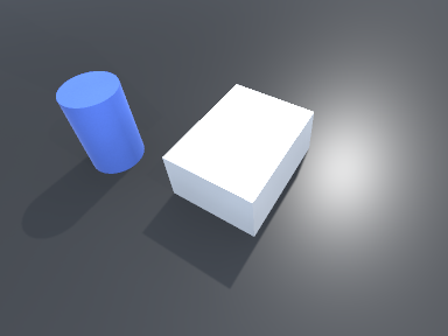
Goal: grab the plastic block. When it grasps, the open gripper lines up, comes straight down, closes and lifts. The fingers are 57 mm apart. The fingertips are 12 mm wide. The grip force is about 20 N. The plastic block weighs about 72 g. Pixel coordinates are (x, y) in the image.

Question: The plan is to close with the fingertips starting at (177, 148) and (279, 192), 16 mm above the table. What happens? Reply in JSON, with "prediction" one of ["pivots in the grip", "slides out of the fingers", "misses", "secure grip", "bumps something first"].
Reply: {"prediction": "secure grip"}
